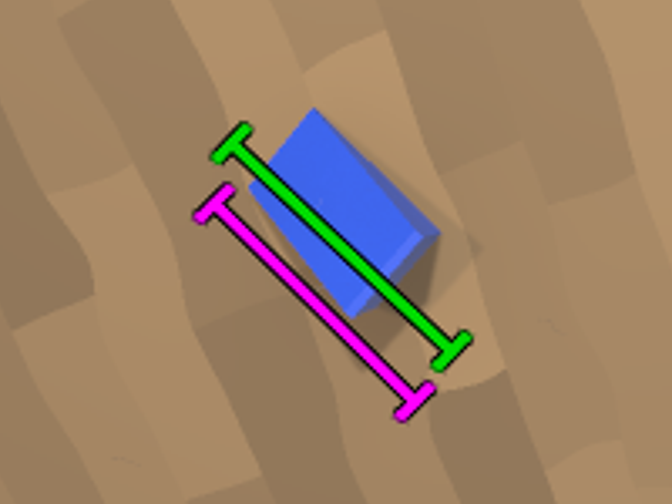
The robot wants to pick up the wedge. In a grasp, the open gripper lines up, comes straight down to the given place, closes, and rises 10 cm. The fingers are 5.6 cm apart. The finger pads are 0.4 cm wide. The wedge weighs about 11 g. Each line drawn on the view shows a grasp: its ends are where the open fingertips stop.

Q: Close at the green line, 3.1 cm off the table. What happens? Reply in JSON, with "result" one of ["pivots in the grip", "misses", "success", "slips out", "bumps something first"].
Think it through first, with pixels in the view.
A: Open fingertips: [231, 143] and [451, 351]
Way in: clear.
Between the pads: nothing. They close 0.6 cm short of it.
Answer: {"result": "misses"}
